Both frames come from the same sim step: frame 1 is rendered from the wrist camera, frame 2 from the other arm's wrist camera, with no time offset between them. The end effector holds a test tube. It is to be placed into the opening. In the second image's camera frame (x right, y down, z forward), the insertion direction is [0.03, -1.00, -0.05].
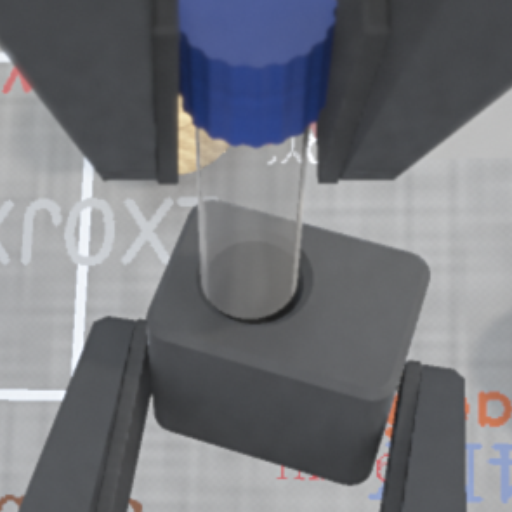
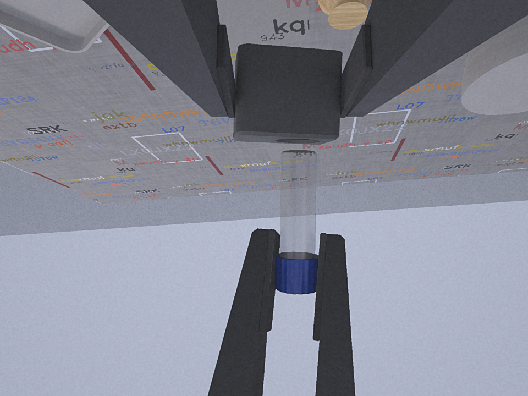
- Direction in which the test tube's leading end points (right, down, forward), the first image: [0.04, 0.46, 0.89]
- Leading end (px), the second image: x=298, y=151
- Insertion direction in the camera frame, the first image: [0.02, 0.46, 0.89]

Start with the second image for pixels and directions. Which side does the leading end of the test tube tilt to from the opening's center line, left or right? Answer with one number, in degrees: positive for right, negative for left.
-1

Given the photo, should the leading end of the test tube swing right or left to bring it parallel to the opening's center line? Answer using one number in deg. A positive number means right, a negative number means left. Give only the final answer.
+1

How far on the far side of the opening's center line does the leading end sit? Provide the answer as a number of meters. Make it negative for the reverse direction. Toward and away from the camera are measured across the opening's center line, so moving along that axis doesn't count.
-0.0035

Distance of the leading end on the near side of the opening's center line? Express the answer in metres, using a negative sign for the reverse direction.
+0.0035
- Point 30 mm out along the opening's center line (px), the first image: x=264, y=133
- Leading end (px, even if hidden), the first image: x=248, y=281
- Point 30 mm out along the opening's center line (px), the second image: x=294, y=223
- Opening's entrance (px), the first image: x=254, y=277
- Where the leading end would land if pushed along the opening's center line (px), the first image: x=247, y=297
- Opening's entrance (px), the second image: x=297, y=141
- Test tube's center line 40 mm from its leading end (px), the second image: x=297, y=263
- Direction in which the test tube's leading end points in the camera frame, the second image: [0.01, -1.00, -0.04]
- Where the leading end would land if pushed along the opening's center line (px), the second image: x=299, y=140

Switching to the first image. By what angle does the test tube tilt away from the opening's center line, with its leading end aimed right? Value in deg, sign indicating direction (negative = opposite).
+1
